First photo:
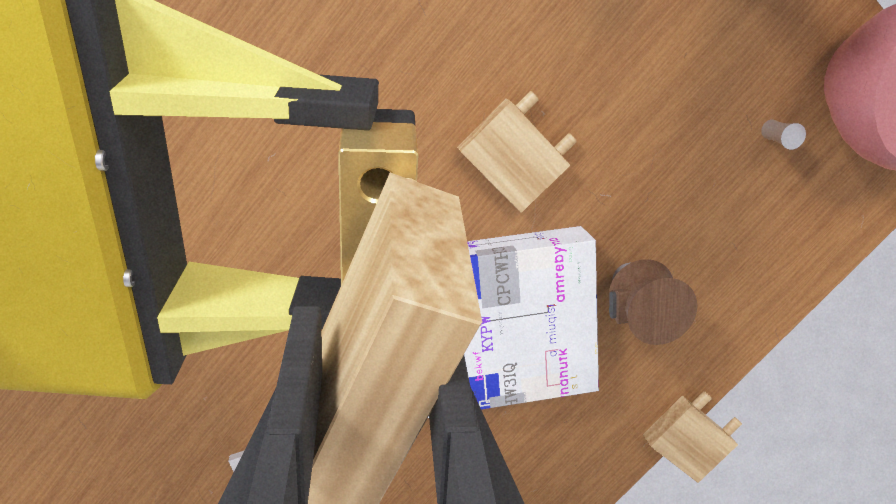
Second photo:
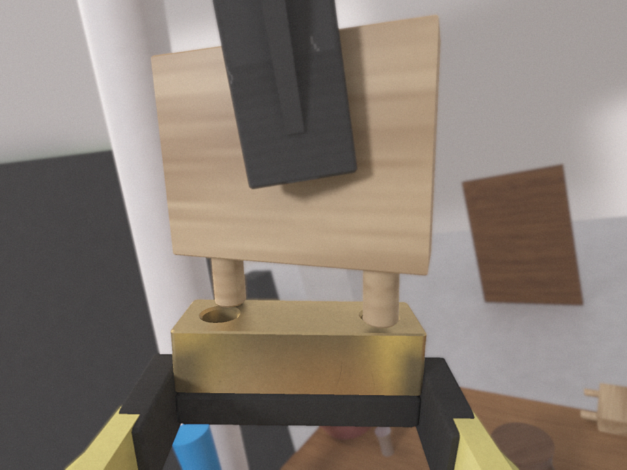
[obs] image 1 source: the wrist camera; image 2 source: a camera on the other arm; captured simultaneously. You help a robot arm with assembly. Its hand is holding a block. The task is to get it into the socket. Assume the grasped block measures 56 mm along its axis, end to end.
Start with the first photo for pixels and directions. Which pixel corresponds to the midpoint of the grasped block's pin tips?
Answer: (377, 255)
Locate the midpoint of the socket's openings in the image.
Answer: (377, 252)
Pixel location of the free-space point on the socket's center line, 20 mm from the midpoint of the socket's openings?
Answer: (376, 305)
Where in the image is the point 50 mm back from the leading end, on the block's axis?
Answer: (375, 405)
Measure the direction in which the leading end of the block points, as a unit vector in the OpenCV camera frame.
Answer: [-0.08, -0.54, 0.84]
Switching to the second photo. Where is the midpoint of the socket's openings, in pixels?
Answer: (299, 314)
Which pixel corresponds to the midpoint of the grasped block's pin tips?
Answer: (300, 310)
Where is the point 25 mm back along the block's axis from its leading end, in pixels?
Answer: (296, 203)
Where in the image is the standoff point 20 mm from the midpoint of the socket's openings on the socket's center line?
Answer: (300, 230)
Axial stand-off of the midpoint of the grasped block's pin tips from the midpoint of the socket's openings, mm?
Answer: 1 mm
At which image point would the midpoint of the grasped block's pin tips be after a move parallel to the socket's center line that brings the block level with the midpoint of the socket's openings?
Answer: (300, 314)
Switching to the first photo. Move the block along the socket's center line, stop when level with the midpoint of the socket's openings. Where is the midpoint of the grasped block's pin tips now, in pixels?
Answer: (377, 253)
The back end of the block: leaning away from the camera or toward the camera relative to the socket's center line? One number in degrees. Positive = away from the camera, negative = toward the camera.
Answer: -2
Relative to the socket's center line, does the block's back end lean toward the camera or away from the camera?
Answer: toward
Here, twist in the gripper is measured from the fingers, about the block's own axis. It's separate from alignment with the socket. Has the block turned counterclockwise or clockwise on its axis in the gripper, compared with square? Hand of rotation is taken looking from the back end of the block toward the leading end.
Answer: clockwise
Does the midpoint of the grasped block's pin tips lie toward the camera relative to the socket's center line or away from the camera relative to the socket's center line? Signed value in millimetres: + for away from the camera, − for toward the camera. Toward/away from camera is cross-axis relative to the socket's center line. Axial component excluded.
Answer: 0
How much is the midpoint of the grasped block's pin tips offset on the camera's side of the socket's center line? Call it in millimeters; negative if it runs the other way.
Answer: 0
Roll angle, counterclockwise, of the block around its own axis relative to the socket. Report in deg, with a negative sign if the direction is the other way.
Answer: -20
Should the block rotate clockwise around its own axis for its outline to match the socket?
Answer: no
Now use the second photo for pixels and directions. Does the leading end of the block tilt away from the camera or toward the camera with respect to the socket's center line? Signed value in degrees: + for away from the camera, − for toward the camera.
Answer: 0
